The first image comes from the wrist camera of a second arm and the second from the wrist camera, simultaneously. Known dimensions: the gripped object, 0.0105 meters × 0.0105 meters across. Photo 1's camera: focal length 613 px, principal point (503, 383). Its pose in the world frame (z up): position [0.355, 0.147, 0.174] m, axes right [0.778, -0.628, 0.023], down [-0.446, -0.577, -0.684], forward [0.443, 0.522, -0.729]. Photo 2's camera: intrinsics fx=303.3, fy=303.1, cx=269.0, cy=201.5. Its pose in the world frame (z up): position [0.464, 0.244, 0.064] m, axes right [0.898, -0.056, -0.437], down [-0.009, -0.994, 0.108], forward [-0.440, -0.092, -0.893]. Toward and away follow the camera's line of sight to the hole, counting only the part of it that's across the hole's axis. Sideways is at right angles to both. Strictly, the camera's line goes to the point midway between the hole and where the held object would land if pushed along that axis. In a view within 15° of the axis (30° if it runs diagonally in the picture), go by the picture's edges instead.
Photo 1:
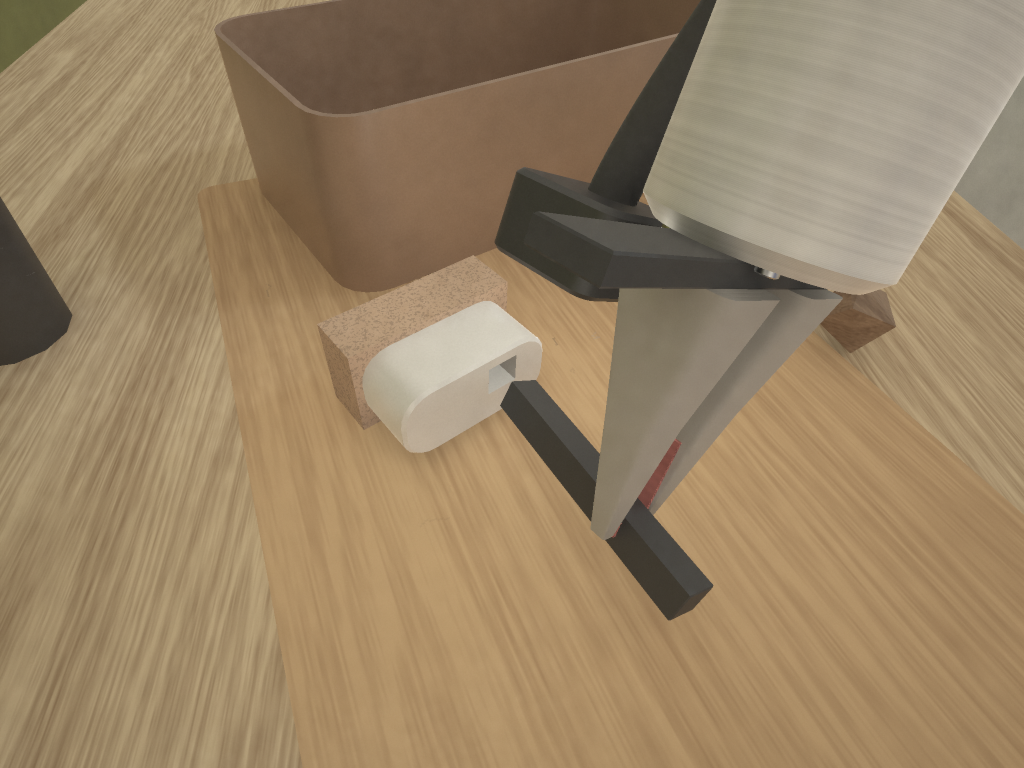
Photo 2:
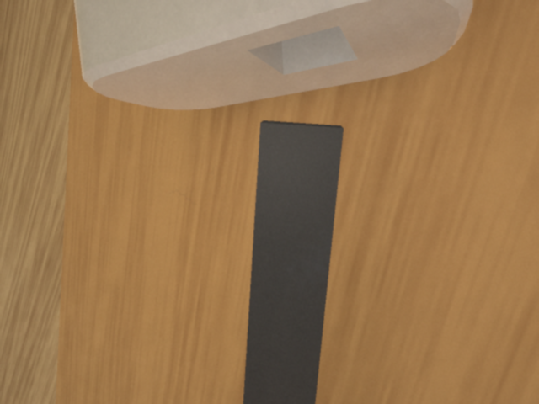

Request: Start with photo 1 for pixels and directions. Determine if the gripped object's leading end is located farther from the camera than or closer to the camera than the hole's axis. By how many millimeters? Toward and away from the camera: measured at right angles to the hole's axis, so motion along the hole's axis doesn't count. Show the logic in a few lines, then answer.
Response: Photo 1: tip at (517, 392), hole at (502, 374)
Photo 2: tip at (299, 126), hole at (306, 55)
Let g be the gap along the axis, d the offset away from photo 1's camera, and s the offset downward in photo 1
s ≈ 0.9 mm
In photo 1 it looks 7.6 mm out along the axis: 0.85 g + 0.53 d = 7.6
In photo 2 it looks -1.4 mm across the axis (right is positive): 0.77 d - 0.64 s = -1.4
Solving: g = 9.6 mm, d = -1.1 mm
Final answer: closer, 1.1 mm
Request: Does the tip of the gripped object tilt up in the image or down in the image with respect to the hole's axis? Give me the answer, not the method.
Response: up
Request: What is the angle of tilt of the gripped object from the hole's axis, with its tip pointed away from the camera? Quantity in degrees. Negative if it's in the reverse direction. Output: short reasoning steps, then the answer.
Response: Tip at (517, 392)
50 mm back along its center line: (609, 503)
If it were straight, that would be at (626, 491)
The difference has a component of 3.7 px closer to the camera
At about 1.03 px/mm, that's 3.7 / 1.03 = 3.6 mm
Its back end leans asin(3.6 / 50) = 4° that way, so its tip points farther from the camera
Final answer: 4
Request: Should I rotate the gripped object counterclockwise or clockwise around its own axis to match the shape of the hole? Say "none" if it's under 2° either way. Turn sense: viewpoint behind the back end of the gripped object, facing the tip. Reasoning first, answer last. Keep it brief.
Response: Across its tip, its midline runs from (511, 403) to (523, 379)
Matched to the hole, that would run from (516, 402) to (518, 381)
So it's rolled about 24° clockwise
Final answer: counterclockwise
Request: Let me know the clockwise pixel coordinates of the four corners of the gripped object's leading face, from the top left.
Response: (511, 380), (535, 379), (523, 402), (499, 405)
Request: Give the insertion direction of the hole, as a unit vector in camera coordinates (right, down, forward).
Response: [-0.63, -0.58, 0.52]
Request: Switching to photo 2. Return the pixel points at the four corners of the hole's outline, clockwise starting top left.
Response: (247, 50), (339, 25), (357, 59), (283, 74)
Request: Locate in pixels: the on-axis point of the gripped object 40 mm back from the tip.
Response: (278, 377)
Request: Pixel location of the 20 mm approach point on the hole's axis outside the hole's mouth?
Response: (312, 198)
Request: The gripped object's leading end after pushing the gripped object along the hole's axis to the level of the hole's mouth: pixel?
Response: (296, 56)
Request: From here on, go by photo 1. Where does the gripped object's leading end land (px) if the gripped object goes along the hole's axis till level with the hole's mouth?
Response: (499, 375)
